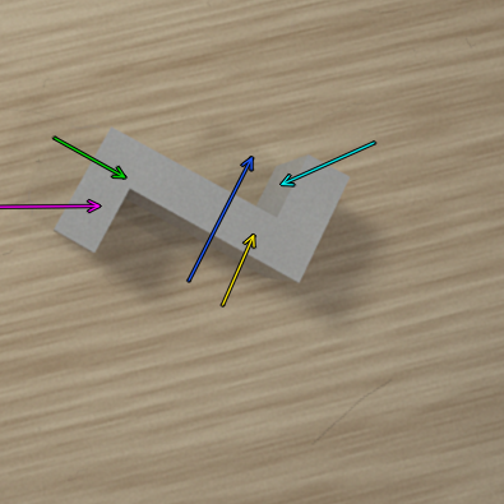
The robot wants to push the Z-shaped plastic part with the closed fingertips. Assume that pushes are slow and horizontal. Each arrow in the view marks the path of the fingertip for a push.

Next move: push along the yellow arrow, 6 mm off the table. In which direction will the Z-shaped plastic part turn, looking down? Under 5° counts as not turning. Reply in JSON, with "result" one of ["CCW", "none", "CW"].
{"result": "CCW"}
